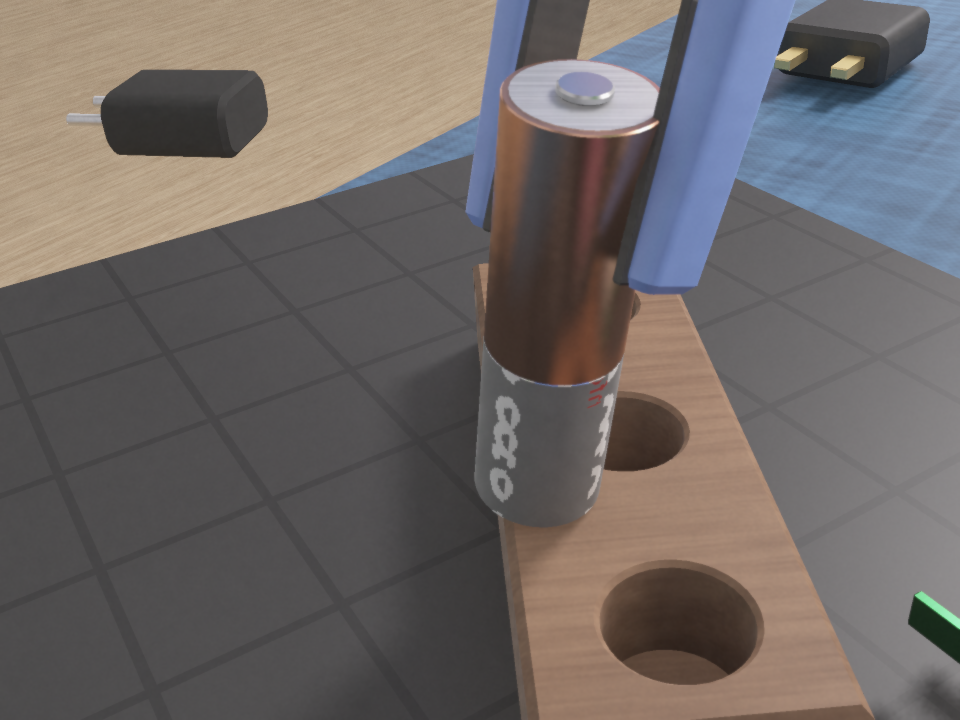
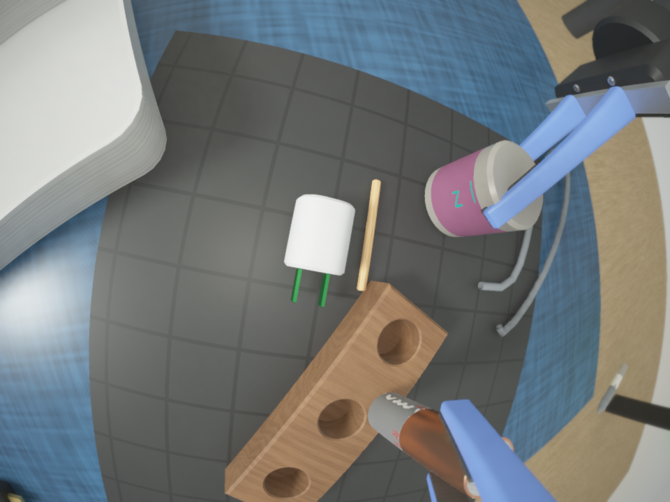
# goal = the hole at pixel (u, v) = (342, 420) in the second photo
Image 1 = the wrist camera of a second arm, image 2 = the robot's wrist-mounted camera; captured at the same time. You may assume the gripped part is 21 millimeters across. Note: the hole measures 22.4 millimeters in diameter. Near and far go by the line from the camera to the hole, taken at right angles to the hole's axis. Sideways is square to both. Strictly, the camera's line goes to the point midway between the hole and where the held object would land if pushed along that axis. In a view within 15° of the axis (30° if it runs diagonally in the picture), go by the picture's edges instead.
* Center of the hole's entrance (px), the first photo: (621, 429)
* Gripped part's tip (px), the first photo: (537, 480)
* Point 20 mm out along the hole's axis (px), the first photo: (623, 334)
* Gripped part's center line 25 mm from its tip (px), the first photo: (550, 367)
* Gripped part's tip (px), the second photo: (387, 412)
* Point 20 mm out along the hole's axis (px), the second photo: (357, 442)
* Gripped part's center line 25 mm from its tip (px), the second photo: (414, 428)
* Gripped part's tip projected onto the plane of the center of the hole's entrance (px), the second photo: (386, 410)
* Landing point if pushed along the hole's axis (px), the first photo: (537, 488)

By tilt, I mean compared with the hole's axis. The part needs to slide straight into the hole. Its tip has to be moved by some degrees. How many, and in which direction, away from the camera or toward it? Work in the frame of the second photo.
8 degrees, toward the camera.

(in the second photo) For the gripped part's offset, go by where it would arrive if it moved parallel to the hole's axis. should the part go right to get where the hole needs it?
no

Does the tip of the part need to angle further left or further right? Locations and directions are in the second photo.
Further right

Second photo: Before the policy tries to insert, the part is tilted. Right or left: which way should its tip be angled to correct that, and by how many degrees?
Right, 6 degrees
